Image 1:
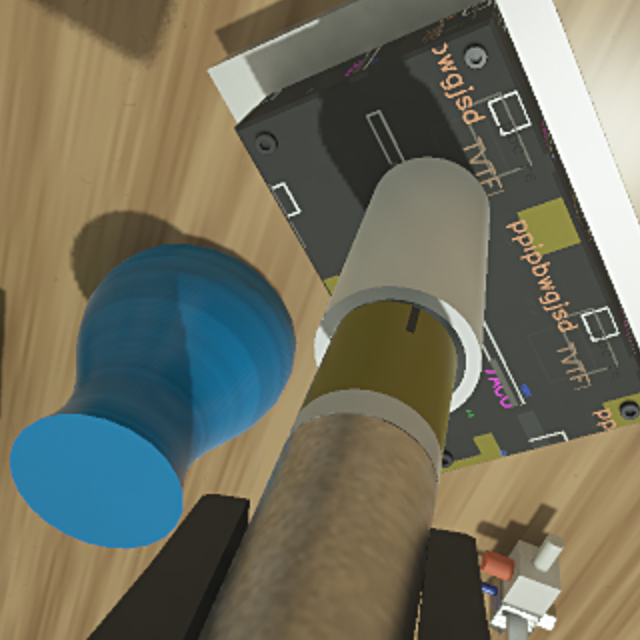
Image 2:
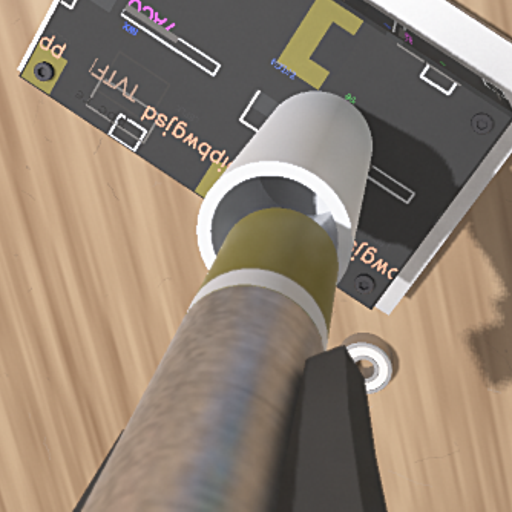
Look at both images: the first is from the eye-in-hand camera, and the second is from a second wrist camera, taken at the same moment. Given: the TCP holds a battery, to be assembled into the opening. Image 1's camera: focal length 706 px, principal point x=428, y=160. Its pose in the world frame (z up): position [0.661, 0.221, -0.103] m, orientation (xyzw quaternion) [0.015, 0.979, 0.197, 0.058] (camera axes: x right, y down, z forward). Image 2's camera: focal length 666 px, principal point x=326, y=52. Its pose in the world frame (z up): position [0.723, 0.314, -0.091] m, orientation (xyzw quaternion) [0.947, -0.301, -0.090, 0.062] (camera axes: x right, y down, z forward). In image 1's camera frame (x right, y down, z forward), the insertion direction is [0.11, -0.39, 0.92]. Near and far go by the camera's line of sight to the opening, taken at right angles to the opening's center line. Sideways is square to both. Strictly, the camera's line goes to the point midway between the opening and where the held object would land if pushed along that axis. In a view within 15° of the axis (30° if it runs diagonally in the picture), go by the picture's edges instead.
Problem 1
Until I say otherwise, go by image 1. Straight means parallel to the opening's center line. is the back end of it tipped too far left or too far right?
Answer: left
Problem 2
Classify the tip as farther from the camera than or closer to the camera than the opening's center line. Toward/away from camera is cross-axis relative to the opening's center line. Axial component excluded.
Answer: closer
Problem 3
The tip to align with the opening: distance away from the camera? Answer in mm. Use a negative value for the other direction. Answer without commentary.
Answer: 3.0
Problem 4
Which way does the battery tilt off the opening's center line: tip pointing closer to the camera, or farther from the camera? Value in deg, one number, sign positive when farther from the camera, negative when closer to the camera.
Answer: 1.3
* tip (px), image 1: x=393, y=354
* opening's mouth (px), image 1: x=397, y=357
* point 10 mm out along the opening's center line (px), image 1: x=386, y=405
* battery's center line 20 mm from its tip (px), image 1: x=363, y=459
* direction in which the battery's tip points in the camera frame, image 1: [0.14, -0.36, 0.92]
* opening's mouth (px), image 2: x=273, y=237
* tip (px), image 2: x=279, y=262
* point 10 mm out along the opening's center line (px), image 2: x=259, y=268
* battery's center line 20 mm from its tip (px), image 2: x=254, y=341
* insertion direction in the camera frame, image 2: [0.13, -0.17, 0.98]
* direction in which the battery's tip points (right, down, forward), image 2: [0.09, -0.18, 0.98]
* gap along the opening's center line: 3.1 mm
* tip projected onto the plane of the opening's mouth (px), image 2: x=283, y=253
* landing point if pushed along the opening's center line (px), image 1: x=397, y=341
